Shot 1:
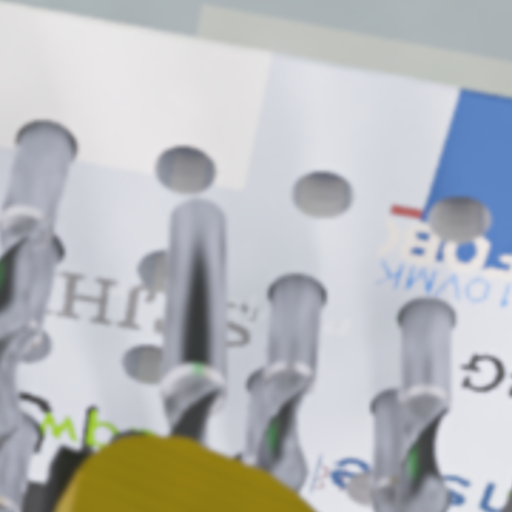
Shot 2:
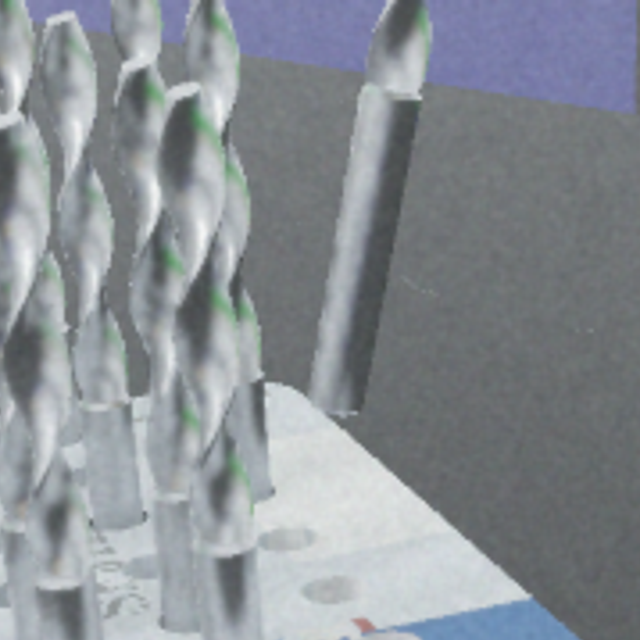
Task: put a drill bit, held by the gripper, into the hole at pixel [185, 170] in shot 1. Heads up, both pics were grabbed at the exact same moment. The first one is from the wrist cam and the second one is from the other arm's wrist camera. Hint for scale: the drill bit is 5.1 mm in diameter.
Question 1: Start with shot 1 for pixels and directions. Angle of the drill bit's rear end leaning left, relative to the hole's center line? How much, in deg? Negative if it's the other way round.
-3
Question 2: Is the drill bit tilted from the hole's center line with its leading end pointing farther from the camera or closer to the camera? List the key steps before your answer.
If it were straight, the drill bit would be seen about 41° from end-on
It's seen about 28° from end-on
Its rear end leans 41 - 28 = 13° closer to the camera, so its leading end points farther from the camera
Final answer: farther
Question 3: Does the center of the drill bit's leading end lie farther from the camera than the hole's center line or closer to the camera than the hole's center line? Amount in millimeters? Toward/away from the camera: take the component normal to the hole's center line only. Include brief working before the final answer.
Shot 1: leading end at (197, 221), hole at (185, 170)
Shot 2: leading end at (334, 407), hole at (287, 539)
Let g be the gap along the axis, d the offset away from shot 1's camera, and s the offset to the right in shot 1
s ≈ 1.8 mm
In shot 1 it looks 4.2 mm out along the axis: 0.63 g + 0.78 d - 0.01 s = 4.2
In shot 2 it looks 11.3 mm out along the axis: 0.93 g - 0.12 d - 0.36 s = 11.3
Solving: g = 12.3 mm, d = -4.5 mm
Final answer: closer, 4.5 mm
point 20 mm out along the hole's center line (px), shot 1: (161, 315)
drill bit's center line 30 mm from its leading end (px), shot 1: (193, 412)
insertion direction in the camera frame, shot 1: [0.07, -0.70, 0.71]
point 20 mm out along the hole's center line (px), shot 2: (272, 329)
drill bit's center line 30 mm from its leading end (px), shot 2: (397, 61)
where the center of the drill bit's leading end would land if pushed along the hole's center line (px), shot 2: (341, 535)
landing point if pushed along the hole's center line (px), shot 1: (211, 134)
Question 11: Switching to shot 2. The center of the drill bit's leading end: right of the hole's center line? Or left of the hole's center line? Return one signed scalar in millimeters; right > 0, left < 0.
5.0
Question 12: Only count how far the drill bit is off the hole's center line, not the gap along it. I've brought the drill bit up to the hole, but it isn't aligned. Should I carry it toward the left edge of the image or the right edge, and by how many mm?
The left edge, 5.0 mm
